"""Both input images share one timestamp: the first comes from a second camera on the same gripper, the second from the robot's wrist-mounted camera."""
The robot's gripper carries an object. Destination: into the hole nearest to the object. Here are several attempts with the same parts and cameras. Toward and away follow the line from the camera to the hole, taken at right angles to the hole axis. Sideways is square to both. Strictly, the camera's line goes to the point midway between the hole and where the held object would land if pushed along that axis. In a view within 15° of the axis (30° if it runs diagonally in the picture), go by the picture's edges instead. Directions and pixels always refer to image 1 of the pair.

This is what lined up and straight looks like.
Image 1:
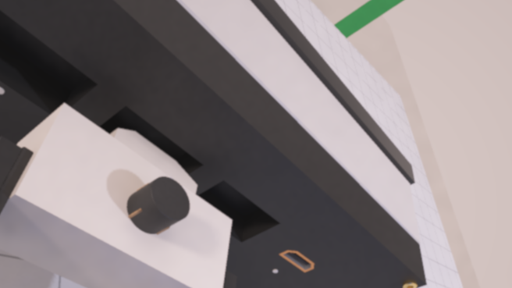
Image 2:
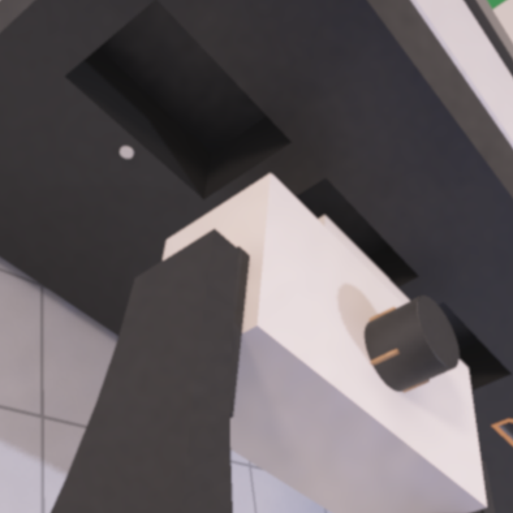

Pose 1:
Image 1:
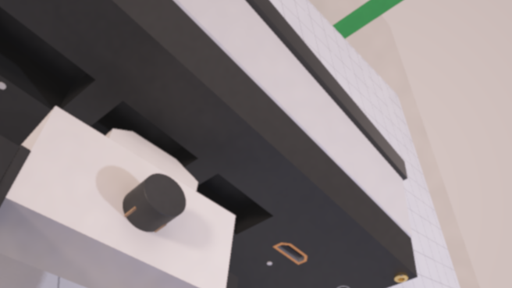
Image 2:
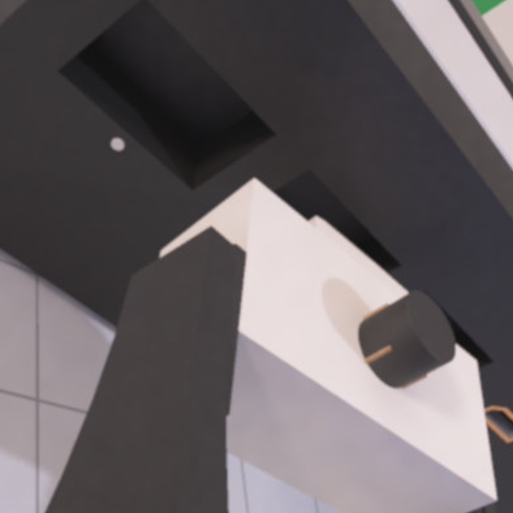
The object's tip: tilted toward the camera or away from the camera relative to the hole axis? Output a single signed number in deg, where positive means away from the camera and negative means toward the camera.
0
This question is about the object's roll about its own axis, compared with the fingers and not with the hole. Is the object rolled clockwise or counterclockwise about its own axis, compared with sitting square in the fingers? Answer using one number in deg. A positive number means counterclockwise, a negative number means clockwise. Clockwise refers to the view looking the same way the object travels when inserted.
5
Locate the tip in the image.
[145, 154]

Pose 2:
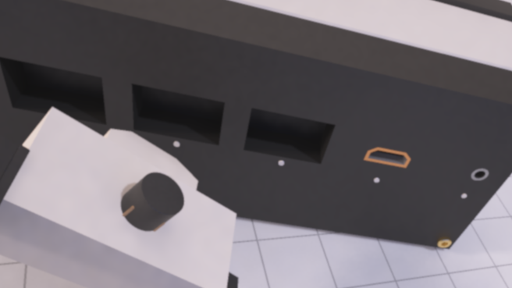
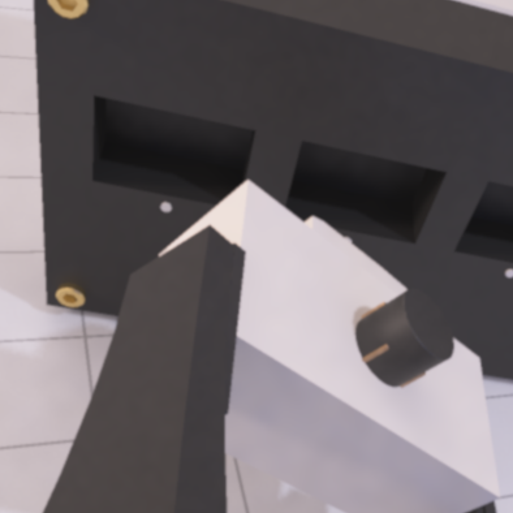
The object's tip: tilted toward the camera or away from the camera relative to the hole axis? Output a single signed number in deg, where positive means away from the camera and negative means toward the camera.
0
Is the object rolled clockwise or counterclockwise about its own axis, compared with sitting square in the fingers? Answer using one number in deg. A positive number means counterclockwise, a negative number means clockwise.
7
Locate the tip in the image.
[145, 153]
